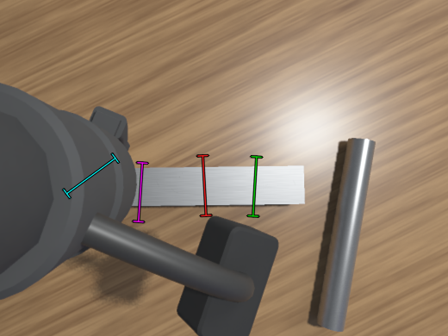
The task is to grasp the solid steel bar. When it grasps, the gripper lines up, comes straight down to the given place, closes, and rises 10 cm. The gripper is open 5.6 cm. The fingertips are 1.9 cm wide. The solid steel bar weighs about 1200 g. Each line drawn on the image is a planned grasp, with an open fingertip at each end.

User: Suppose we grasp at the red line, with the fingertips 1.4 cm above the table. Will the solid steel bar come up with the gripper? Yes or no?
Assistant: Yes
